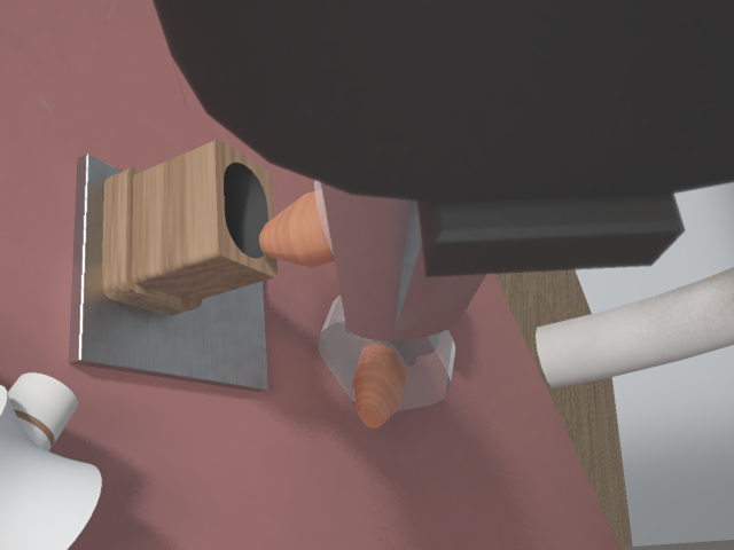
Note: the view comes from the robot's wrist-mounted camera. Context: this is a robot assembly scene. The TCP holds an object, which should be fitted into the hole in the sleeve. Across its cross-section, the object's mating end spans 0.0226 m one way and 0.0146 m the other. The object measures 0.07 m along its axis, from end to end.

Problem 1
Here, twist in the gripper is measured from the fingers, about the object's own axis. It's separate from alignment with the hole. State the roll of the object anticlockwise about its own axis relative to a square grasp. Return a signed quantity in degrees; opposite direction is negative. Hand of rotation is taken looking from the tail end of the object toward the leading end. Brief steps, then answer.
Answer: Across its leading end, its midline runs from [262, 228] to [274, 250]
Square in the fingers, that would run from [261, 234] to [275, 245]
So it's rolled about 31° clockwise
=> -31

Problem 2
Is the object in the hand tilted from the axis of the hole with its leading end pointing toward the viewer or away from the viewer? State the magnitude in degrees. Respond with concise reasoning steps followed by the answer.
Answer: If it were straight, the object would be seen about 58° from end-on
It's seen about 63° from end-on
Its tail end leans 63 - 58 = 5° away from the viewer, so its leading end points toward the viewer
=> 5° toward

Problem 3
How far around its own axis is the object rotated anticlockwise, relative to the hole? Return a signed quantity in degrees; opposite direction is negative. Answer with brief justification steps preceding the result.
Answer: Across its leading end, its midline runs from [262, 228] to [274, 250]
Matched to the hole, that would run from [261, 235] to [275, 244]
So it's rolled about 37° clockwise
=> -37

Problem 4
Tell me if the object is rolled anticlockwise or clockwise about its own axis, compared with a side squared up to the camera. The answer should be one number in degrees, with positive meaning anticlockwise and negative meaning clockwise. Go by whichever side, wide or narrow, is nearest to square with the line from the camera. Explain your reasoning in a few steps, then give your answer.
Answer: Across its leading end, its midline runs from [262, 228] to [274, 250]
Square to the camera, that would run from [265, 226] to [272, 253]
So it's rolled about 27° anticlockwise
=> 27

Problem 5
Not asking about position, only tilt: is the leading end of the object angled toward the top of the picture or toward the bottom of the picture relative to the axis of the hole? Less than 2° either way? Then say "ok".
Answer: up

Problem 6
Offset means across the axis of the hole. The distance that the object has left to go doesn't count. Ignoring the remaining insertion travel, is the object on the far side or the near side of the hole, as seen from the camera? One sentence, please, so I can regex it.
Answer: It is on the far side.

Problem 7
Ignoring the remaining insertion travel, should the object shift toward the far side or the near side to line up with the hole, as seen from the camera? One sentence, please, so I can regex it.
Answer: It should shift toward the near side.

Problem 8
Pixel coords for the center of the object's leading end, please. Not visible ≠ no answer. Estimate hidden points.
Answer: [268, 239]

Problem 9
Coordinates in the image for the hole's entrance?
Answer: [247, 209]

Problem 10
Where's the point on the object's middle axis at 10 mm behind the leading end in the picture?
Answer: [303, 231]

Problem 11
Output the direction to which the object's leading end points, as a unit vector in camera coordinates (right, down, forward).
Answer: [-0.92, 0.19, 0.34]

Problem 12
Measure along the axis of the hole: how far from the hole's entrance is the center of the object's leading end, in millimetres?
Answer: 1.6 mm

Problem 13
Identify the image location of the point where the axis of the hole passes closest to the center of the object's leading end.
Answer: [252, 208]

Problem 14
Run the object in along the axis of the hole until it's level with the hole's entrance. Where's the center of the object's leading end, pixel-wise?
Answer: [263, 241]
